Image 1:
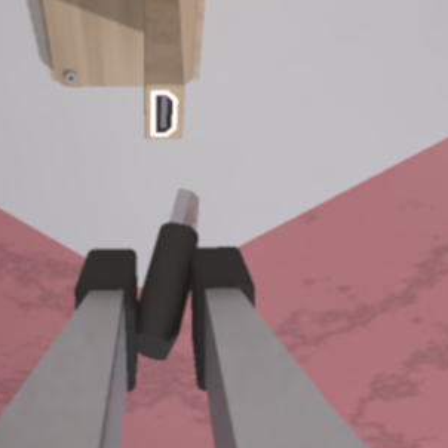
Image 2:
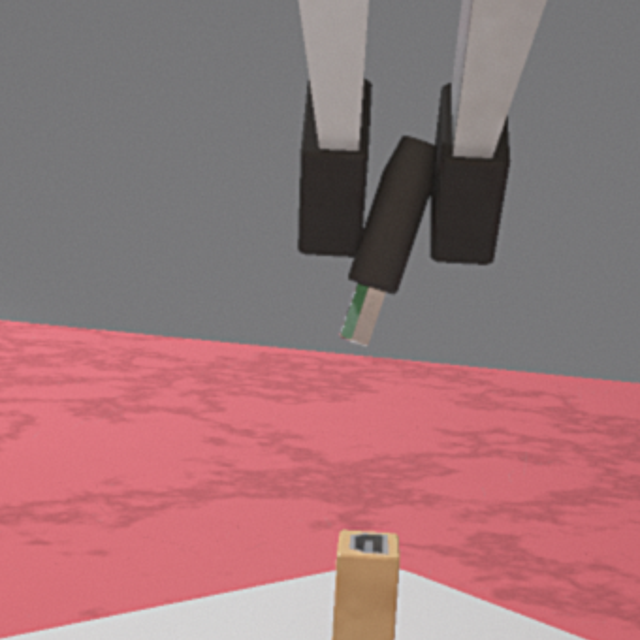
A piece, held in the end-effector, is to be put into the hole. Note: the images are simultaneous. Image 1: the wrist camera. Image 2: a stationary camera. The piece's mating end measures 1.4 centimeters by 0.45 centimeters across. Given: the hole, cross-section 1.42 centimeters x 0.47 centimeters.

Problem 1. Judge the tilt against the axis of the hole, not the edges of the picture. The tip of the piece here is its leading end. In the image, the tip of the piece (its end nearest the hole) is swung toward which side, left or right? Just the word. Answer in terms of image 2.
left
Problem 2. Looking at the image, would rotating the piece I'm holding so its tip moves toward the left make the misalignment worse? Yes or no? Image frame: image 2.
Yes
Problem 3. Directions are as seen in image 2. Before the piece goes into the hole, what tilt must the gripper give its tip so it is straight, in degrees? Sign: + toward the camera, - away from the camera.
-2°
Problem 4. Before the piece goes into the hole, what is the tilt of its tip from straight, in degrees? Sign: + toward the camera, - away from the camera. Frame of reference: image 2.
+2°
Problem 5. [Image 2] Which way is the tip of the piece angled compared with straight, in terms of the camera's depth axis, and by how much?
Toward the camera, 2°
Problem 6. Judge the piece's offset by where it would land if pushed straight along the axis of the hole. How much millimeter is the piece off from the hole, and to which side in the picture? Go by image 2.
4.7 mm to the left
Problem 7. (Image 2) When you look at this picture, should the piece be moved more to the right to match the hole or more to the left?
right
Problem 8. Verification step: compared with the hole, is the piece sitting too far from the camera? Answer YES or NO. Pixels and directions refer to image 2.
NO
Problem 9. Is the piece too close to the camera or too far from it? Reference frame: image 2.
Too close
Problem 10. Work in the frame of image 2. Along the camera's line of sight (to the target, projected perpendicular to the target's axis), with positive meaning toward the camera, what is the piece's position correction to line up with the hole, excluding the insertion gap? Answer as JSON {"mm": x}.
{"mm": -4.9}
